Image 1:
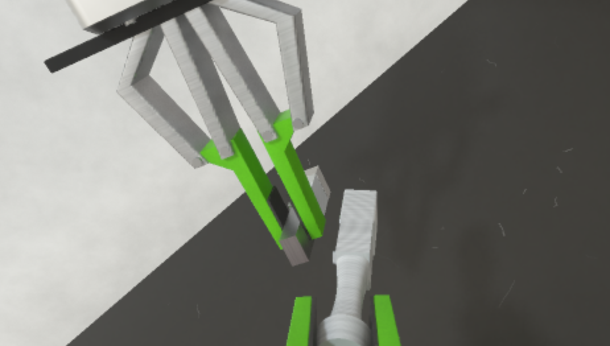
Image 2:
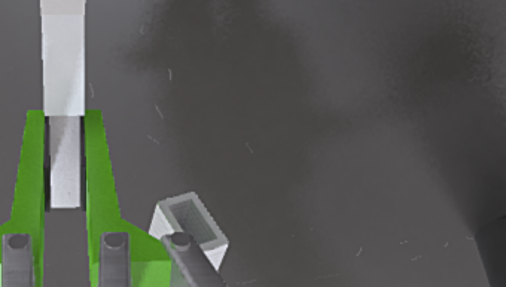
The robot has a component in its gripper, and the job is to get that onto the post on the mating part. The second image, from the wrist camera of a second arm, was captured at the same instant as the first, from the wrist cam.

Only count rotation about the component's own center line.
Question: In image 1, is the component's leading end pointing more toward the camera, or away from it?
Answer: away
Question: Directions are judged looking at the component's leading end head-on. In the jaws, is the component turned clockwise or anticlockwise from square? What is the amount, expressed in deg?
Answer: 2° clockwise
